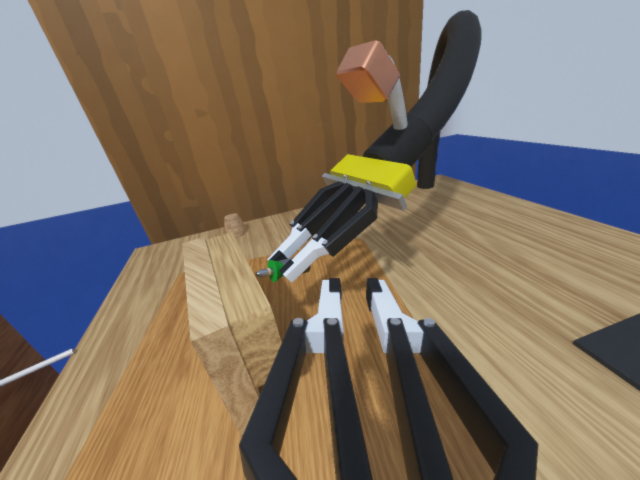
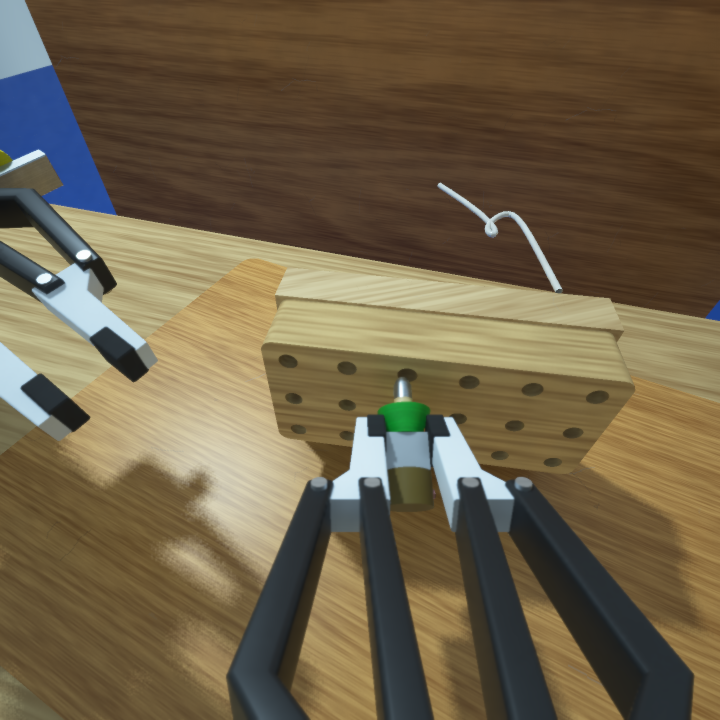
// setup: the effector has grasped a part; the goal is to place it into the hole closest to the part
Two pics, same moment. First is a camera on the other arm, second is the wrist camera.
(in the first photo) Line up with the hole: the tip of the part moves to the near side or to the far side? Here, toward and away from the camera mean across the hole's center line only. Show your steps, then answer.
The first photo: tip at (257, 274), hole at (252, 275)
The second photo: tip at (401, 379), hole at (407, 375)
Let g be the gap along the axis, d the offset away from the first photo's camera, and s the offset downward in the first photo
s ≈ 0.2 mm
In the first photo it looks 3.7 mm out along the axis: 1.0 g - 0.07 d = 3.7
In the second photo it looks -2.0 mm across the axis (right is positive): 0.82 d - 0.58 s = -2.0
Solving: g = 3.5 mm, d = -2.3 mm
Answer: Far side

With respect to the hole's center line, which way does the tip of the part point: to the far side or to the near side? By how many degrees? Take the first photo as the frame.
15° to the near side
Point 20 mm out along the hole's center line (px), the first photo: (274, 267)
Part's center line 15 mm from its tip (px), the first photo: (272, 271)
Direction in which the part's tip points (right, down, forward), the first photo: [-0.81, 0.15, -0.57]
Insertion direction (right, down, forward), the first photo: [-0.88, 0.32, -0.35]
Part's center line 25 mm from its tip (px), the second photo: (405, 437)
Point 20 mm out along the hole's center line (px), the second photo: (404, 413)
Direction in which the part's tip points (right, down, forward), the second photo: [0.00, -0.87, 0.49]
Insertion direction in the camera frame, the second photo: [0.14, -0.71, 0.69]
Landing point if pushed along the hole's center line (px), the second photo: (402, 373)
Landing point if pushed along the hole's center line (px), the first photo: (253, 275)

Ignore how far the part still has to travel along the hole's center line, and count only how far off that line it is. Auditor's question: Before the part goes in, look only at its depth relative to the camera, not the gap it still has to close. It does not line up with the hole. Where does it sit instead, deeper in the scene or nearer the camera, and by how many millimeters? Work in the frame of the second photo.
Nearer the camera, 1.1 mm
